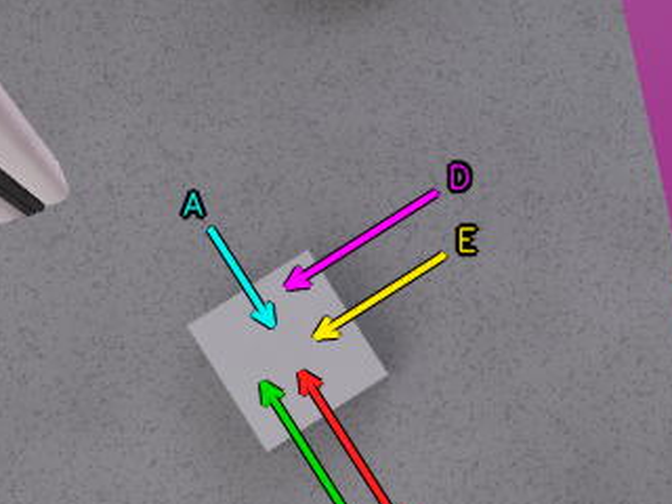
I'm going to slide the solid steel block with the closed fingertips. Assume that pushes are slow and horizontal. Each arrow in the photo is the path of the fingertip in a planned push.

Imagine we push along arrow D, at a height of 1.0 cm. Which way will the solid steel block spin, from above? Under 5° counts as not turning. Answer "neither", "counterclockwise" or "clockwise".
counterclockwise

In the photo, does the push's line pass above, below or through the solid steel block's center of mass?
Above it

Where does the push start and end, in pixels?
From (434, 193) to (288, 285)
